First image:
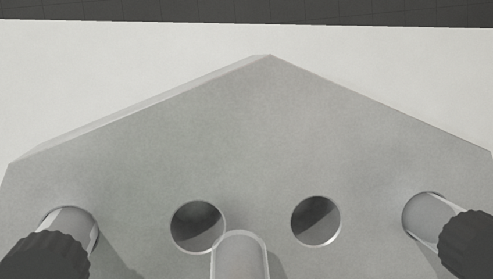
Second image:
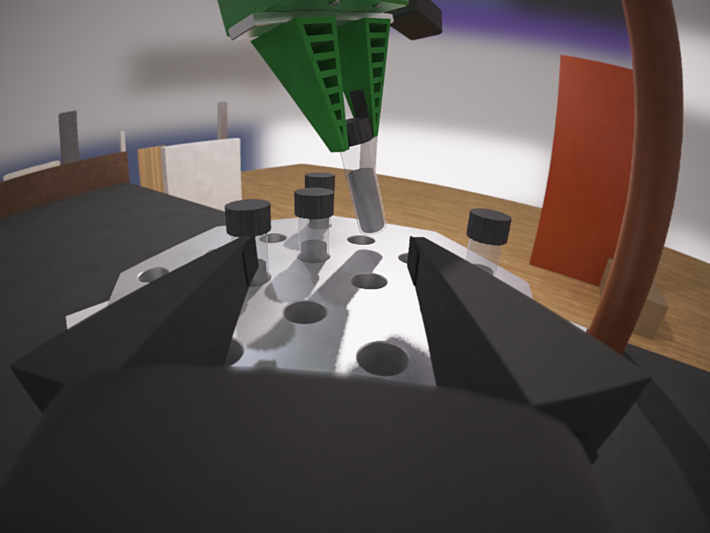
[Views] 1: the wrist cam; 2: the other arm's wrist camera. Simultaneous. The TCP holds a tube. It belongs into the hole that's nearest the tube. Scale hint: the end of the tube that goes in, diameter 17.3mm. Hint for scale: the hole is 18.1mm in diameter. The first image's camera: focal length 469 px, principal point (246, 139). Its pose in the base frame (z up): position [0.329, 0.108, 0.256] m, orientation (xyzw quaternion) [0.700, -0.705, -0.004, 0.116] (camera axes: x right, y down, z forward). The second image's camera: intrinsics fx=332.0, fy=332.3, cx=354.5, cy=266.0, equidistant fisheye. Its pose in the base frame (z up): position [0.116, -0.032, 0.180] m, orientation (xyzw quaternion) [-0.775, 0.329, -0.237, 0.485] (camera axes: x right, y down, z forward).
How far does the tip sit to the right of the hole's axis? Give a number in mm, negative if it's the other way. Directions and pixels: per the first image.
11.1

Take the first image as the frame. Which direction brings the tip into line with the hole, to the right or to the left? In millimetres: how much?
11.1 mm left

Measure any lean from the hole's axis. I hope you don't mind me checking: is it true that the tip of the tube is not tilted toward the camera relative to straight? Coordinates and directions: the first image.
No

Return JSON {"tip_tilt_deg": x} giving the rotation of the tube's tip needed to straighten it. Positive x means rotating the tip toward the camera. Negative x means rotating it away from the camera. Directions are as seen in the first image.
{"tip_tilt_deg": -14}

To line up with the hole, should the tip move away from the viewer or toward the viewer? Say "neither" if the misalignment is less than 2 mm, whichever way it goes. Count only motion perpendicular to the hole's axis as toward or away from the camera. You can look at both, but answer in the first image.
Toward

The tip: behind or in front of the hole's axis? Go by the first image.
Behind

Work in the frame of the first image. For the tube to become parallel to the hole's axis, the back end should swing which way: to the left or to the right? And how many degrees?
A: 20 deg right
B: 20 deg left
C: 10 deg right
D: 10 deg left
C

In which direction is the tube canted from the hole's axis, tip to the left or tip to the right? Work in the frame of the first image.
Right
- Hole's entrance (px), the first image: (197, 227)
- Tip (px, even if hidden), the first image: (238, 249)
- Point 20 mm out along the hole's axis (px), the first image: (201, 251)
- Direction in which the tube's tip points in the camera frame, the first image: [-0.04, -0.43, 0.90]
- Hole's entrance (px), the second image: (361, 239)
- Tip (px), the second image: (373, 229)
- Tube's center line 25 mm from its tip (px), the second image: (364, 191)
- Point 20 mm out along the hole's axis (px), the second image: (362, 210)
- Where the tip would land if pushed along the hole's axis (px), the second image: (371, 246)
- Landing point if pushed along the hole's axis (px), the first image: (234, 236)

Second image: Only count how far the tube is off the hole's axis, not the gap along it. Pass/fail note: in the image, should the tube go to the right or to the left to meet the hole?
To the left
